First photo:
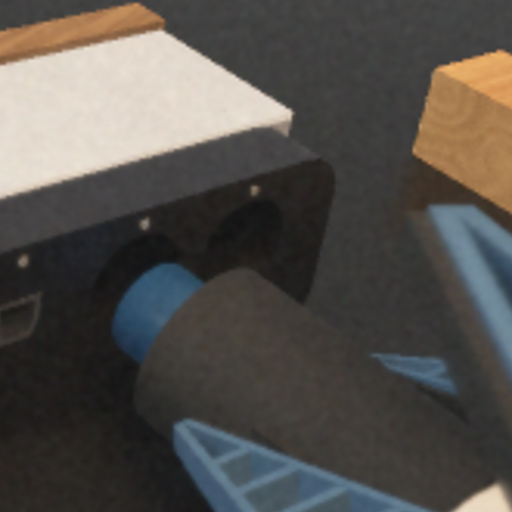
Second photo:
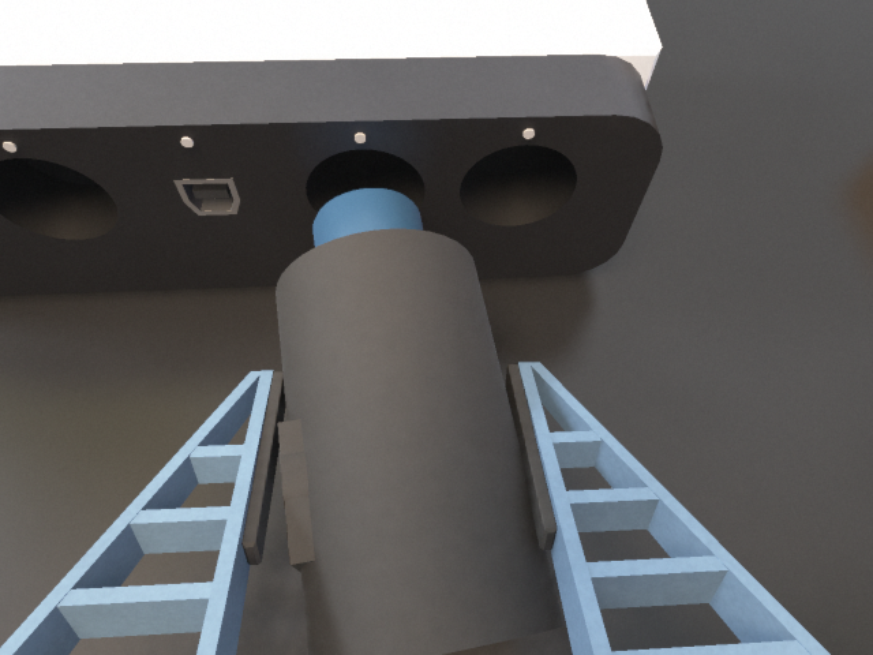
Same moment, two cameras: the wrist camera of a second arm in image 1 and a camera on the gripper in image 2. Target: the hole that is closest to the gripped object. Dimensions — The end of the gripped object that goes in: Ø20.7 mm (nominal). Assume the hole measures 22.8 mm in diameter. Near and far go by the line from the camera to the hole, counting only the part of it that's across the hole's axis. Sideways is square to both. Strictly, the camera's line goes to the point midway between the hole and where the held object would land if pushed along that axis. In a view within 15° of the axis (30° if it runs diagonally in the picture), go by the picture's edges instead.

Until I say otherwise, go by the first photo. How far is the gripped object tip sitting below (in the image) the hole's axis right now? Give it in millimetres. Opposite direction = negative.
2
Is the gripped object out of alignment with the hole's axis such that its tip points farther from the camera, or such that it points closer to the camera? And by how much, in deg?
Closer, 8.3 deg
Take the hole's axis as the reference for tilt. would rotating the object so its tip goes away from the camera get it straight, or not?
yes
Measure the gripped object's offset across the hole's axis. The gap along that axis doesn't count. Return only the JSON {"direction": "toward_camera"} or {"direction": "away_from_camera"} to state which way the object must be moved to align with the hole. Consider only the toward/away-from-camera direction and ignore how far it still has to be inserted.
{"direction": "toward_camera"}
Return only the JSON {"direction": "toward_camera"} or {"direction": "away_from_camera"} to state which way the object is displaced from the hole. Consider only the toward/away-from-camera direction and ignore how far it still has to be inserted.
{"direction": "away_from_camera"}
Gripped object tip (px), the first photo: (147, 304)
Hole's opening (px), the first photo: (134, 281)
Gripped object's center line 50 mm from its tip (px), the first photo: (342, 457)
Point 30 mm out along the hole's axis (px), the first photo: (232, 364)
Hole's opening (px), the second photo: (366, 193)
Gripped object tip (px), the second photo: (366, 220)
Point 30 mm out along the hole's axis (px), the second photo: (366, 327)
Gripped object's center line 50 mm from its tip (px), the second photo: (409, 476)
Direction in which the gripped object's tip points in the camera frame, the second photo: [-0.18, -0.89, 0.42]
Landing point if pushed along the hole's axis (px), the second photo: (366, 202)
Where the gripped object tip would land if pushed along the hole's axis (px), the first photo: (132, 291)
